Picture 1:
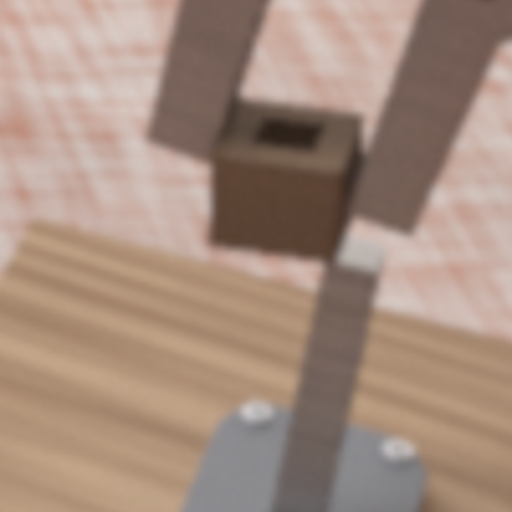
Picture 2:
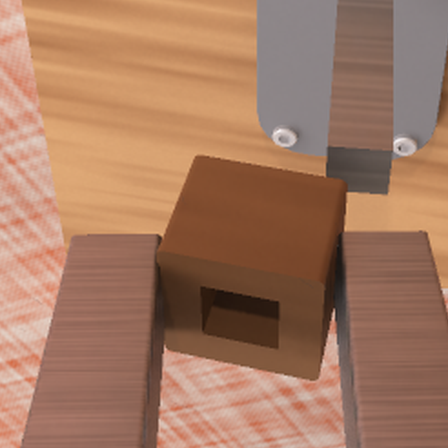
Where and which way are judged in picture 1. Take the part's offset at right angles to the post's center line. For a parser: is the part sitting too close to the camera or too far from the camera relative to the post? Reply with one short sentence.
It is too close to the camera.
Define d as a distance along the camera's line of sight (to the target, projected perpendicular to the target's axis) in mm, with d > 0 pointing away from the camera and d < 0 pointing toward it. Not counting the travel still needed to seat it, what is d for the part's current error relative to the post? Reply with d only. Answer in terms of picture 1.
-4
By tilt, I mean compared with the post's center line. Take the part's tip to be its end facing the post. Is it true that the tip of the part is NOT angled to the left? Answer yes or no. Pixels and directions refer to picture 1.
yes
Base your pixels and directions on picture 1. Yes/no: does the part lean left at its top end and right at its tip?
yes
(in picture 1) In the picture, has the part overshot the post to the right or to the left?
It has overshot to the left.
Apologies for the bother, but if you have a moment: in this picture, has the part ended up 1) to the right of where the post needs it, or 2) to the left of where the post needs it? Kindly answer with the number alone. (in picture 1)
2
